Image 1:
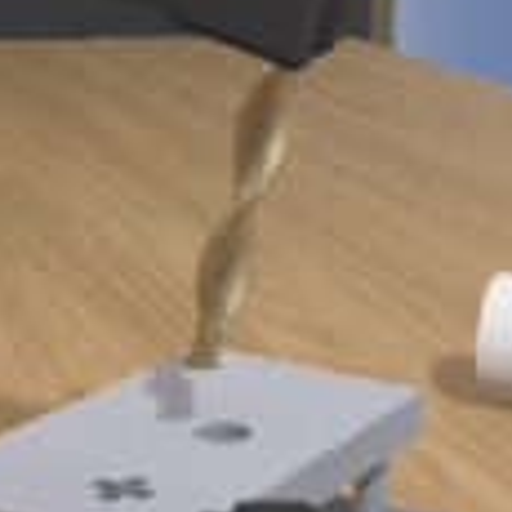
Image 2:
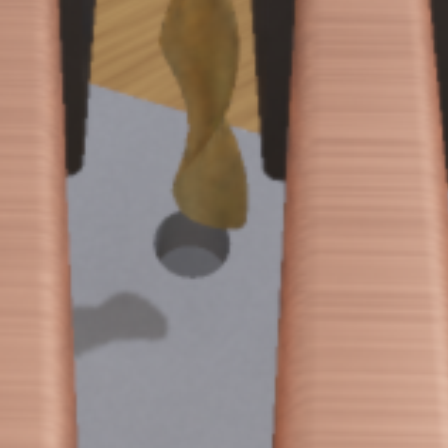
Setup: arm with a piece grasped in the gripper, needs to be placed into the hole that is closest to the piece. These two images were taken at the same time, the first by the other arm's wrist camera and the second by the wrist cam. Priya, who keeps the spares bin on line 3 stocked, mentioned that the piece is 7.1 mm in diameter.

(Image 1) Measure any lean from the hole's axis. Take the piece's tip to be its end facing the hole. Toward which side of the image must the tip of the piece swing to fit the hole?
Right
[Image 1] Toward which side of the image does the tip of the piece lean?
Left
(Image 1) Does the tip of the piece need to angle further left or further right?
Further right
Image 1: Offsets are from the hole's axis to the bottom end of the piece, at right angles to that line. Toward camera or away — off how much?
1 mm toward the camera.
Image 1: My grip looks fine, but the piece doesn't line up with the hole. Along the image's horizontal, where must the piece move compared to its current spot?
To the right of it.
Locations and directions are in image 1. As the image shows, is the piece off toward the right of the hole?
No
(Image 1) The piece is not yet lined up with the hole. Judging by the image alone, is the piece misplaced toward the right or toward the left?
Toward the left
